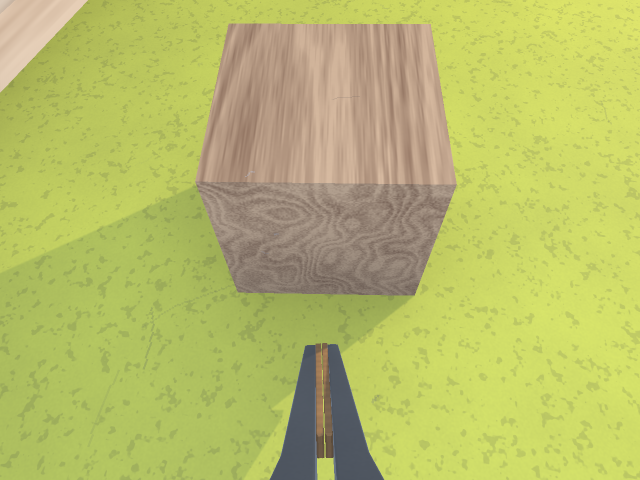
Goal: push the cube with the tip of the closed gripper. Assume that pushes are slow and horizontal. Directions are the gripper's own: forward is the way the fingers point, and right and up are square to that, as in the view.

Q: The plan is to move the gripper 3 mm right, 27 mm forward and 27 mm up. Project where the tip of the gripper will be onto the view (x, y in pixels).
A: (326, 227)

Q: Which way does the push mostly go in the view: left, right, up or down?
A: up

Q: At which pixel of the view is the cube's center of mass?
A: (327, 168)

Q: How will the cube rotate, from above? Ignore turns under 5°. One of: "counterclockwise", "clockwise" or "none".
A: none
